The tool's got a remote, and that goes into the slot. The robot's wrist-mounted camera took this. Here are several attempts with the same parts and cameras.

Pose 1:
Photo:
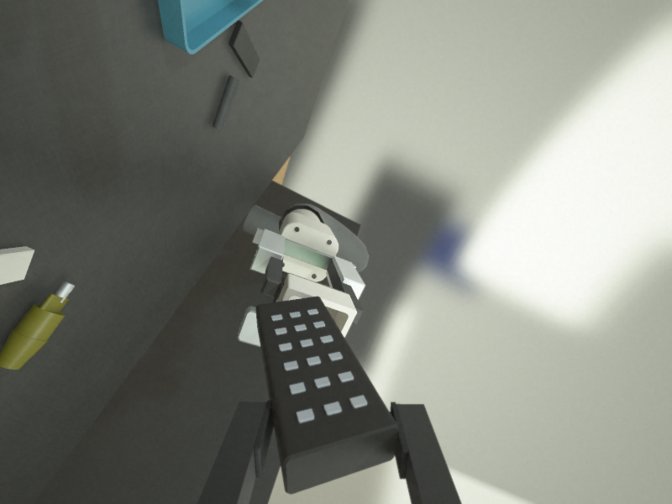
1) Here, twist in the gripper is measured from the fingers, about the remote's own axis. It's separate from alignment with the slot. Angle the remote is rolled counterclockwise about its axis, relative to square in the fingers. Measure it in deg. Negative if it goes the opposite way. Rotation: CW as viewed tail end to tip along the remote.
0
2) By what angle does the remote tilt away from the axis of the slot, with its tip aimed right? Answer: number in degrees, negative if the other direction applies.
-11
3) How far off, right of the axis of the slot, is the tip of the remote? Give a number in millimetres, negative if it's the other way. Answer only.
-14.8
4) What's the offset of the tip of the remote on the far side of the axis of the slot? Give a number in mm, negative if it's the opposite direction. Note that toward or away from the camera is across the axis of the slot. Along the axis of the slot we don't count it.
-7.3
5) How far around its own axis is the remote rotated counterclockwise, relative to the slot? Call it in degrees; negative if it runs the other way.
+24
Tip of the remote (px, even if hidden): (289,312)
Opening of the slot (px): (315,317)

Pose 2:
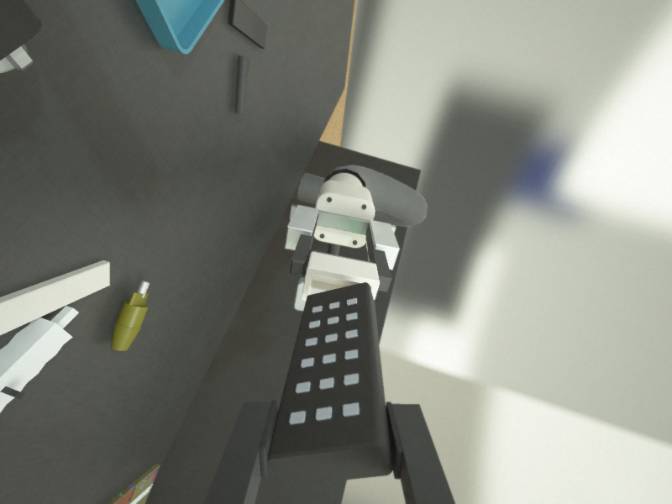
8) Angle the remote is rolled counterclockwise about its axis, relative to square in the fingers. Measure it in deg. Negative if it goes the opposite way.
+18
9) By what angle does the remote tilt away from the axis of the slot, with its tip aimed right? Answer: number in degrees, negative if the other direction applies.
+1
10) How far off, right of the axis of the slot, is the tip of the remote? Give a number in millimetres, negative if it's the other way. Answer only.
+0.7
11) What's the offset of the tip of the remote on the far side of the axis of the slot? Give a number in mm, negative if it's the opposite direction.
-3.8
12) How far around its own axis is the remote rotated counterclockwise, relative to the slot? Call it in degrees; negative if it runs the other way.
+28
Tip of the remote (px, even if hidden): (340,299)
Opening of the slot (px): (339,291)

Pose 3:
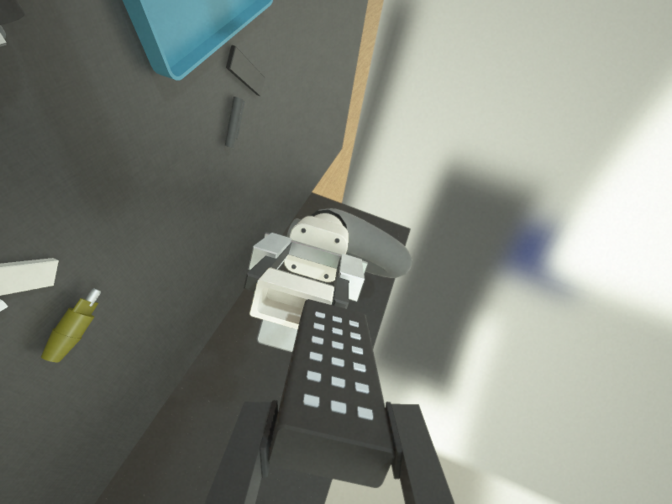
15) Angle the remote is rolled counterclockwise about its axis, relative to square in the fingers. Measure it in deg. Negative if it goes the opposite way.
-15
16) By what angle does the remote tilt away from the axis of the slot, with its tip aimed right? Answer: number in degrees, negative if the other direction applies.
-3
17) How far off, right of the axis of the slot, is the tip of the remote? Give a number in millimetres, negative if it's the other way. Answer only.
+25.5
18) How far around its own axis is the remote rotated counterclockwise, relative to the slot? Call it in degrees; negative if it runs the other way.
0
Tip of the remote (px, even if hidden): (332,317)
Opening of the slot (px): (290,308)

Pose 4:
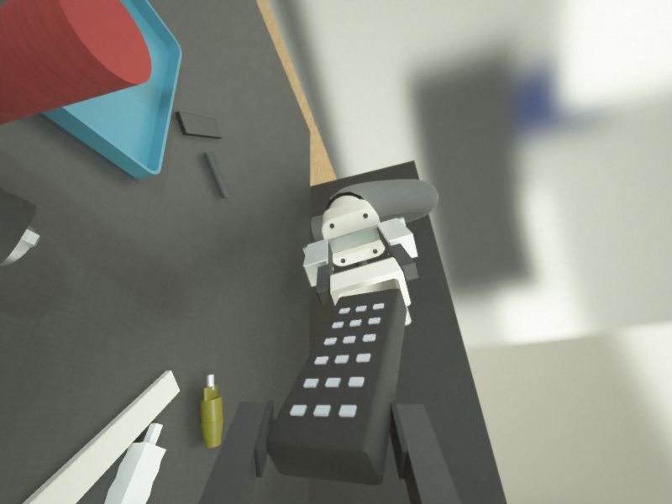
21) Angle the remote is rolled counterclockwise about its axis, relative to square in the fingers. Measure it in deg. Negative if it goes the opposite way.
+21
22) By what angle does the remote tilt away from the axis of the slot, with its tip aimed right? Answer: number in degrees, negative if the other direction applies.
+19
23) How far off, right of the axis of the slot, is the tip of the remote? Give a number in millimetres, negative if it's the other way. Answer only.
-0.3
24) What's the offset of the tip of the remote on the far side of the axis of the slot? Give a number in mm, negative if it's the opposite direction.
-3.6
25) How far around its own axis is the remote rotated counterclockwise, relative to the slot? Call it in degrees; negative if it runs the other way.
+2
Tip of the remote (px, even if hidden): (372,304)
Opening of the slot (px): (370,298)

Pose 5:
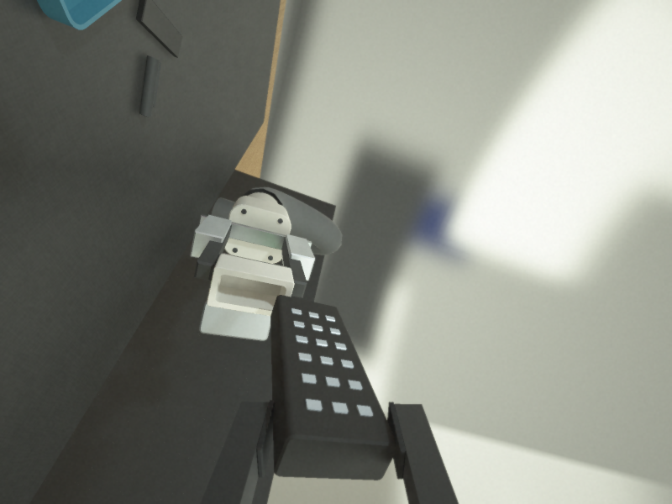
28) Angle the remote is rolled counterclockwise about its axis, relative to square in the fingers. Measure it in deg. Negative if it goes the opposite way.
-19
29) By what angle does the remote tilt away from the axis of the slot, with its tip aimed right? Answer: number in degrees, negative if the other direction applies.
0
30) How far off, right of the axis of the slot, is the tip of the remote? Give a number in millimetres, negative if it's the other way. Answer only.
+29.0
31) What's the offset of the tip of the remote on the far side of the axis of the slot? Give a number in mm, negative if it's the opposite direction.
+10.5
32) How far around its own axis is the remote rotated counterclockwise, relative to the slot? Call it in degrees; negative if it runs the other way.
-2
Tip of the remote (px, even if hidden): (304,312)
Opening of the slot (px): (251,293)

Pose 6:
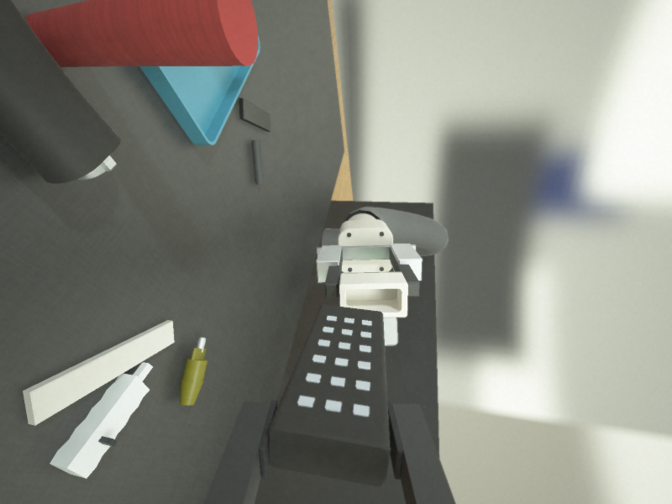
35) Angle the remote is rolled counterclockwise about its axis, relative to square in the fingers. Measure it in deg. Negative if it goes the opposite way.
-3
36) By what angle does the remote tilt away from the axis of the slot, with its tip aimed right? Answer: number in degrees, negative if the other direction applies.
+4
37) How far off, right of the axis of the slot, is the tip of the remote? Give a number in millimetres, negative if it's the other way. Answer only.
-14.9
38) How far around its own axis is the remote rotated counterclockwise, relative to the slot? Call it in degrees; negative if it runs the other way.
-6
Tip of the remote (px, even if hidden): (350,319)
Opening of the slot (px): (373,300)

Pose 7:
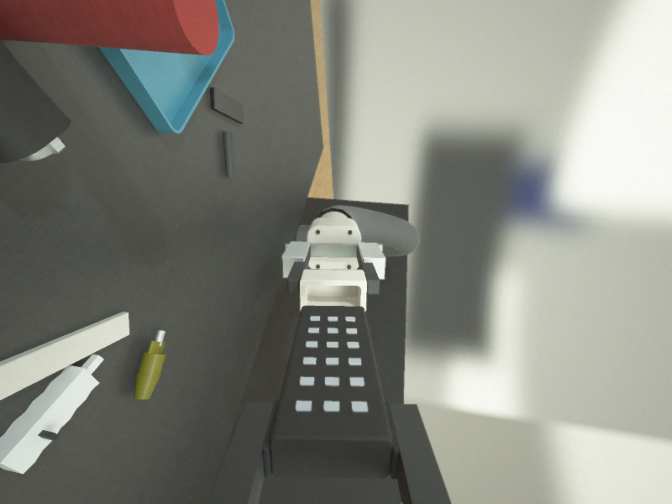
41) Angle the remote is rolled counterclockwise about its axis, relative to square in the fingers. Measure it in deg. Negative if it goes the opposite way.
0
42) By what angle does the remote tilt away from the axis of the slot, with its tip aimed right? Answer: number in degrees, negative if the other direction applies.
0
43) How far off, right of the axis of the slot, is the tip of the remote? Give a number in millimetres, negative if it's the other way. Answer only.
0.0
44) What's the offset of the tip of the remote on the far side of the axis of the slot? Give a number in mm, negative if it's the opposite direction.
0.0
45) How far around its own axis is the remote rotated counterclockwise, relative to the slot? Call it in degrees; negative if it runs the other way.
0
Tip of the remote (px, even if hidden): (332,317)
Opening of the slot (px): (333,297)

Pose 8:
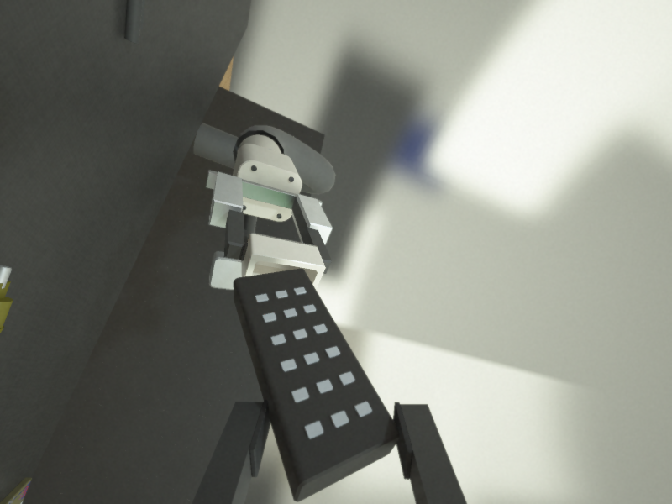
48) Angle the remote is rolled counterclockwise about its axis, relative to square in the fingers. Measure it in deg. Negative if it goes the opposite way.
-11
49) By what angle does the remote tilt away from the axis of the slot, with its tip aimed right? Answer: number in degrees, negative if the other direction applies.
-11
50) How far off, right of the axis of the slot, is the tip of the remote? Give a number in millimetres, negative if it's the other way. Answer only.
-8.7
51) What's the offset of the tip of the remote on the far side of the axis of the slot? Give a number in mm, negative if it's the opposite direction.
-11.6
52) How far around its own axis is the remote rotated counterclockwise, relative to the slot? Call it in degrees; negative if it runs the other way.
+12
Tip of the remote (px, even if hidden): (269,283)
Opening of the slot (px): (284,277)
